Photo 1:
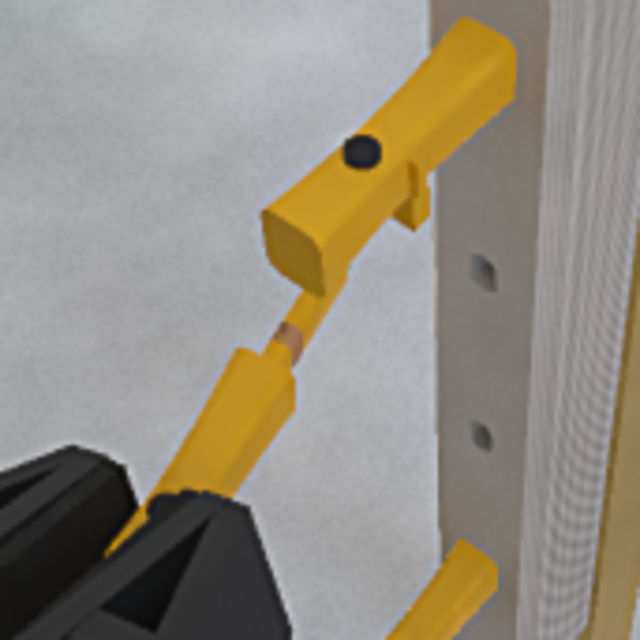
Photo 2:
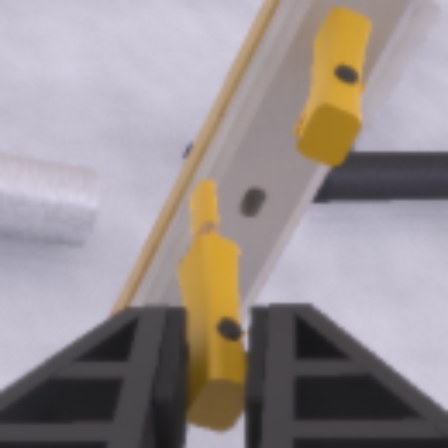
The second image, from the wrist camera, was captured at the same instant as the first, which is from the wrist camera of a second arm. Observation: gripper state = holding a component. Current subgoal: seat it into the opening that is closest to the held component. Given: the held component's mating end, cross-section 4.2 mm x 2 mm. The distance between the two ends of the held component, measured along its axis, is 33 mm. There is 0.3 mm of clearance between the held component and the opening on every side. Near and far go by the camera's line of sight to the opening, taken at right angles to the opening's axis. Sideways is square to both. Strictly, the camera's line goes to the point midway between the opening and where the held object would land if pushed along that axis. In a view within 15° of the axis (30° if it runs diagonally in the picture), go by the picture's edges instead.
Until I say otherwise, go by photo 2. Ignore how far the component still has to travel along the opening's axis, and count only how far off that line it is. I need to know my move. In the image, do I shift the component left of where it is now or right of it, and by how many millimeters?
Right of it, 6.1 mm
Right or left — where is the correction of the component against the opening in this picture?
Right
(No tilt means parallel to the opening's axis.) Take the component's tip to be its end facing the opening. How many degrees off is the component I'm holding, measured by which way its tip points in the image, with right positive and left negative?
-12°
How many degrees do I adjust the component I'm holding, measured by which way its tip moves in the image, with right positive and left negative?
12°
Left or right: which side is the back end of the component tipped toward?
Right
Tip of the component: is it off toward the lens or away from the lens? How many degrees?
Toward the lens, 2°
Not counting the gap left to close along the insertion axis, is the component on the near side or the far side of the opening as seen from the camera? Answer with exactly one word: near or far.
near
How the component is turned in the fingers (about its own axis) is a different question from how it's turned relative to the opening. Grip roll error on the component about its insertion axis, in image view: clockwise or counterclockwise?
clockwise
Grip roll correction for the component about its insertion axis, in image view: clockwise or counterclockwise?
counterclockwise
